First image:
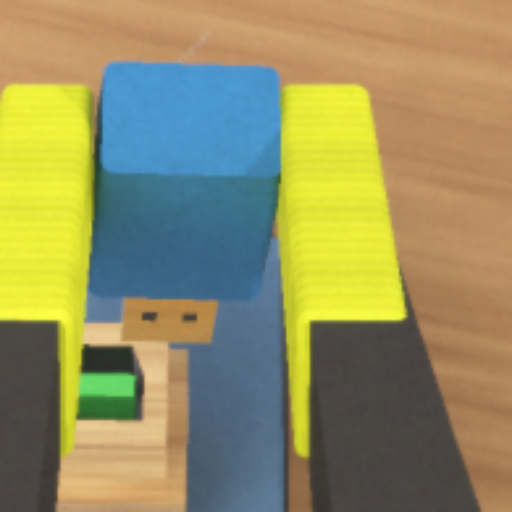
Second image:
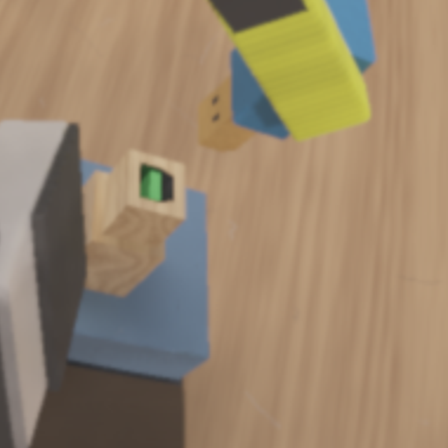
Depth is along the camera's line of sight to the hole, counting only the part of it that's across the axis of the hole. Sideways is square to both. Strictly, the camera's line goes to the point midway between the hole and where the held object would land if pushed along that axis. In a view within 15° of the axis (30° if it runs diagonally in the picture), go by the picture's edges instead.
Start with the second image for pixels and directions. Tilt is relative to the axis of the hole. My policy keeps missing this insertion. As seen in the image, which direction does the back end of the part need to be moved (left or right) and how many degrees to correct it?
Left, 5 degrees
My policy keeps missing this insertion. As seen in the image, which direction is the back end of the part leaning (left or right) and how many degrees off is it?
Right, 5 degrees
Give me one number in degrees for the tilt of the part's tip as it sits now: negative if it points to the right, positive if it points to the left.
+5°
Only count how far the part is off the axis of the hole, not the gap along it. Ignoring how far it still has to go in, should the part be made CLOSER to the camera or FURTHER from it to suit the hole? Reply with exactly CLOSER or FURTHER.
FURTHER
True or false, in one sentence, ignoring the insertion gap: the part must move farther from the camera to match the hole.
True, it must move farther from the camera.
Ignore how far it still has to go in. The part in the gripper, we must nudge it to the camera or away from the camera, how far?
Away from the camera, 6.9 mm.
